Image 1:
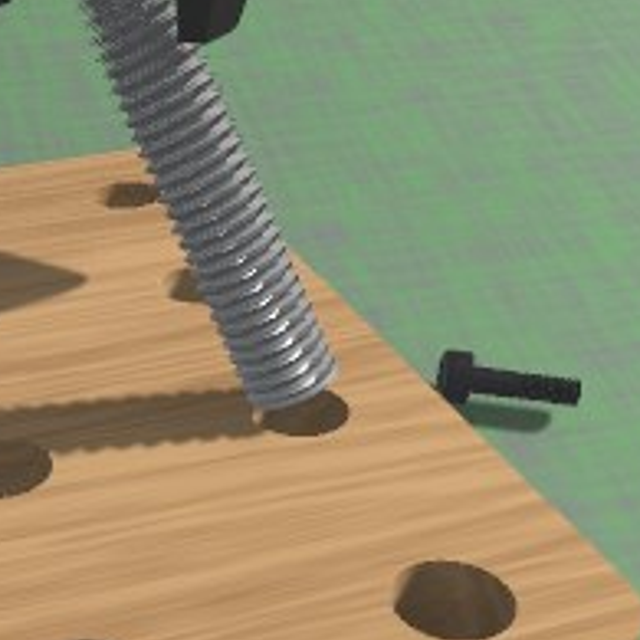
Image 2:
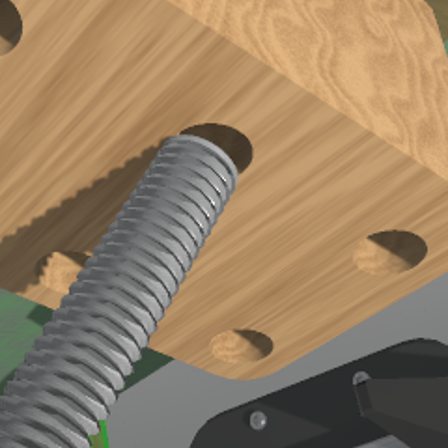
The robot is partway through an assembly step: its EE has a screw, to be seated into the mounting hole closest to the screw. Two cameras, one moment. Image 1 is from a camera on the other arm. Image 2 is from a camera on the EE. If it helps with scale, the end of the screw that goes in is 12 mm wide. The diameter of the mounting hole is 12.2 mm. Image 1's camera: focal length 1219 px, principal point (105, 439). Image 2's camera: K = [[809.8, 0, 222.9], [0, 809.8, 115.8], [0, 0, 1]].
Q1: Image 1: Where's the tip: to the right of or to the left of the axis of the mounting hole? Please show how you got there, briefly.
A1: Tip at (293, 387), mounting hole at (299, 410)
Gap along the axis ≈ 2.4 mm
Pushed straight in, it lands at (293, 404)
Its miss has a component of 6.5 px to the left
Scale that way ≈ 8.2 px/mm
Offset = 6.5 / 8.2 = 0.8 mm
So: left

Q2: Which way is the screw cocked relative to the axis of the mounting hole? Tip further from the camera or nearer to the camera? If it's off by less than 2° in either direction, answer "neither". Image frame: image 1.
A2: nearer

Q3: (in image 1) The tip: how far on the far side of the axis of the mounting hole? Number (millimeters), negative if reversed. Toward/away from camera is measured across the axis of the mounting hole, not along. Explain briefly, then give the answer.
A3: Image 1: tip at (293, 387), mounting hole at (299, 410)
Image 2: tip at (201, 162), mounting hole at (210, 153)
Let g be the gap along the axis, d the offset away from image 1's camera, and s the offset to the right in image 1
s ≈ -0.8 mm
In image 1 it looks 2.7 mm out along the axis: 0.85 g + 0.53 d = 2.7
In image 2 it looks 1.3 mm out along the axis: 0.73 g - 0.61 d - 0.31 s = 1.3
Solving: g = 2.4 mm, d = 1.2 mm
So: 1.2

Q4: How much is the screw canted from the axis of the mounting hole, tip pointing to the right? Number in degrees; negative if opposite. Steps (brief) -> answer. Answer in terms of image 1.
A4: Tip at (293, 387)
30 mm back along its center line: (197, 162)
If it were straight, that would be at (304, 151)
The difference has a component of 108.8 px to the left
At about 8.97 px/mm, that's 108.8 / 8.97 = 12.1 mm
Its rear end leans asin(12.1 / 30) = 24° that way, so its tip points to the right
So: 24

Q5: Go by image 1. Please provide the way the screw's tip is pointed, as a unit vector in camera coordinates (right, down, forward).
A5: [0.42, 0.84, 0.33]

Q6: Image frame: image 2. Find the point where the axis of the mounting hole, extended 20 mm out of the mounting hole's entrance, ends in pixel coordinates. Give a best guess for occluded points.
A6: (209, 269)

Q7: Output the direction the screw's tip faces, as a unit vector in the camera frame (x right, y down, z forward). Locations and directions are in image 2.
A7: [0.42, -0.68, 0.61]

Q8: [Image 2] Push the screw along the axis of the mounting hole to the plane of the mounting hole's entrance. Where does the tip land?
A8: (201, 150)
